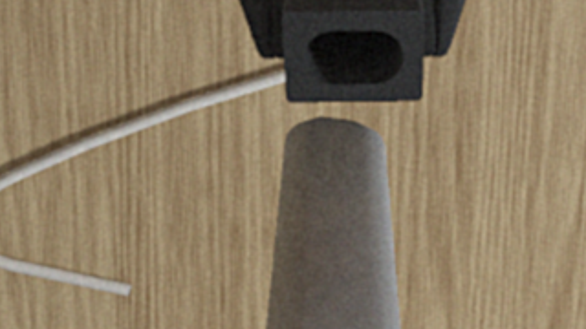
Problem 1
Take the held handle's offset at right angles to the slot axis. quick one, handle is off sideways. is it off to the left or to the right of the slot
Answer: to the left

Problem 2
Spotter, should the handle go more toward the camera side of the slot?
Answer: Yes

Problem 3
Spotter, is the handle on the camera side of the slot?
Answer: No

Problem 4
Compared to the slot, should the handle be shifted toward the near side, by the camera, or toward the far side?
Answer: Toward the near side, 3 mm.

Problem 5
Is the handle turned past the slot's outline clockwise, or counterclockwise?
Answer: clockwise

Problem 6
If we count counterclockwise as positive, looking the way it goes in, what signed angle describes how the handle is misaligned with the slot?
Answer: -9°

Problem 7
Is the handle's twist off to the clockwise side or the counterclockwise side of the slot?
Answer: clockwise
